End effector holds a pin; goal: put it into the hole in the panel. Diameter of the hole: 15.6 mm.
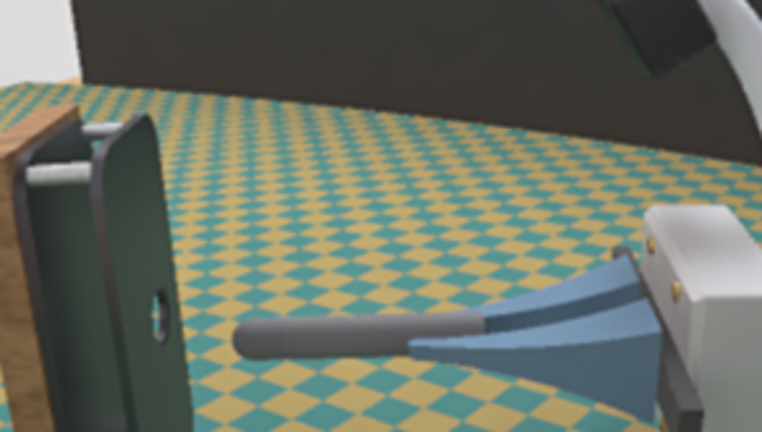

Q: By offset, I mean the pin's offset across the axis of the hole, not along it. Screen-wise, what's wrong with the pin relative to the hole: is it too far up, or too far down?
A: It's too far down on the screen.
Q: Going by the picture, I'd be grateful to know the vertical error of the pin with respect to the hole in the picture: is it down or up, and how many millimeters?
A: Down, 7.3 mm
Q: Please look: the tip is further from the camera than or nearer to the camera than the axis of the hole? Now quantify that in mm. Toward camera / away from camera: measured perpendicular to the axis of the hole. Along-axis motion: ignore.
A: Unclear from this view: probably between 2.0 mm nearer and 10.0 mm further. A closer look or another angle would help.
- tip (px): (232, 340)
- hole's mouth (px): (162, 315)
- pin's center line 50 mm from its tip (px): (409, 335)
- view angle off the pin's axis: 79 deg
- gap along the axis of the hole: 20.0 mm
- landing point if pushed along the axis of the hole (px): (164, 340)
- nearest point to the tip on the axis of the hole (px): (230, 314)
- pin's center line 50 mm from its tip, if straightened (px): (409, 337)
